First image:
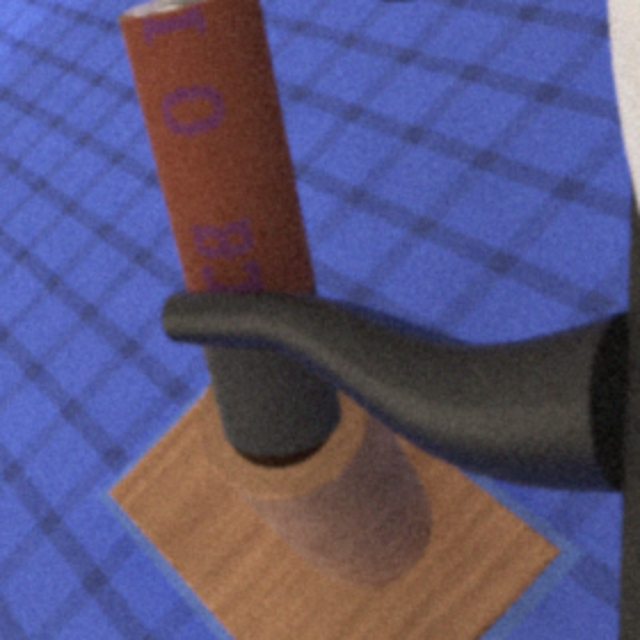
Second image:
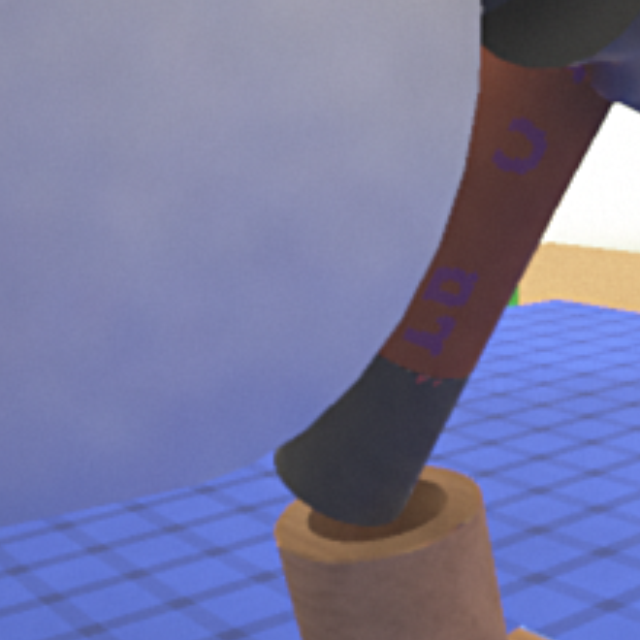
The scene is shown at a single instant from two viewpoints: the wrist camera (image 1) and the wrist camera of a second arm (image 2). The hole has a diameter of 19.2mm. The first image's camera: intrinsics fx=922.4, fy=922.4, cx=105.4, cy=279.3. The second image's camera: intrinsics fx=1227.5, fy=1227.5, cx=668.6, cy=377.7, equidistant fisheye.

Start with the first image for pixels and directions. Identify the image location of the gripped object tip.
(282, 422)
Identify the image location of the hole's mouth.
(279, 411)
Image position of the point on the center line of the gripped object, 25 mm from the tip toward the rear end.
(248, 276)
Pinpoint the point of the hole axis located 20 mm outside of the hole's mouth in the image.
(238, 357)
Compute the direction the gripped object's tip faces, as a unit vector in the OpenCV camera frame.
[0.26, 0.90, 0.35]
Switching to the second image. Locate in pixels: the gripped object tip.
(337, 483)
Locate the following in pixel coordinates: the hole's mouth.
(377, 508)
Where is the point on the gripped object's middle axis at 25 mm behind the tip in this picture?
(414, 322)
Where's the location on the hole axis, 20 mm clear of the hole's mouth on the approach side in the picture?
(349, 366)
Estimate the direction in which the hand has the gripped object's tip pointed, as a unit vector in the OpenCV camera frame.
[-0.48, 0.82, 0.32]
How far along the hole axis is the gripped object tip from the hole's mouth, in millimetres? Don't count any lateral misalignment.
5.0 mm
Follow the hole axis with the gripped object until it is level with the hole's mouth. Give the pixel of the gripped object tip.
(345, 517)
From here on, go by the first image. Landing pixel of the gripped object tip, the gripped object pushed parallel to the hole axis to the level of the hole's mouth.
(291, 434)
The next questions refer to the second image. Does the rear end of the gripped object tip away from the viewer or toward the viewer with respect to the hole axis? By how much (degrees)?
13.0° toward
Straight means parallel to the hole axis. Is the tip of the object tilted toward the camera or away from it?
away
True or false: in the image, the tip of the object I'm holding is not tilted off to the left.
False
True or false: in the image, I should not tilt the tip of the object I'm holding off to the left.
True
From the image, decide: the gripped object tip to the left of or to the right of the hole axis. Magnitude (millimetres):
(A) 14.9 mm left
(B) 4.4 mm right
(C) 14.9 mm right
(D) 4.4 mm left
D
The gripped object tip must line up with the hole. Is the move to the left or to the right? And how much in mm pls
4.4 mm right
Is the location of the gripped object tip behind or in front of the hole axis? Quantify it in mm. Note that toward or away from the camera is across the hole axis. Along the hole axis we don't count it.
0.9 mm in front
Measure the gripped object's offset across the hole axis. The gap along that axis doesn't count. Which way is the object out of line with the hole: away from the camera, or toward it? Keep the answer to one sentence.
It is out of line toward the camera.
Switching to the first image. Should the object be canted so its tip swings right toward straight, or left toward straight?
Right
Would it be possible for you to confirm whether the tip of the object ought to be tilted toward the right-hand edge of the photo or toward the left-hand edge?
It ought to be tilted toward the right-hand edge.
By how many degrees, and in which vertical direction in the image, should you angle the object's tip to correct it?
33.3° up
